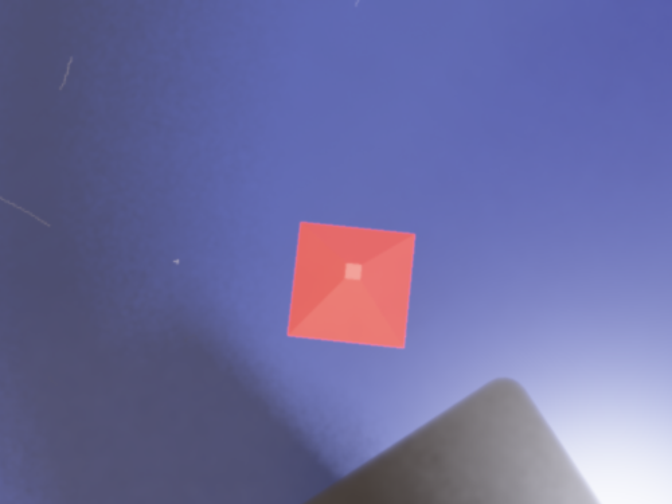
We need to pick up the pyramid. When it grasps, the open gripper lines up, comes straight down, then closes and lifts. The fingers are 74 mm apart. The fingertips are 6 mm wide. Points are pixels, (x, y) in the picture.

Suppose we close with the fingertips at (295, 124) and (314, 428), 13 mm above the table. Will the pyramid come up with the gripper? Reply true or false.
false
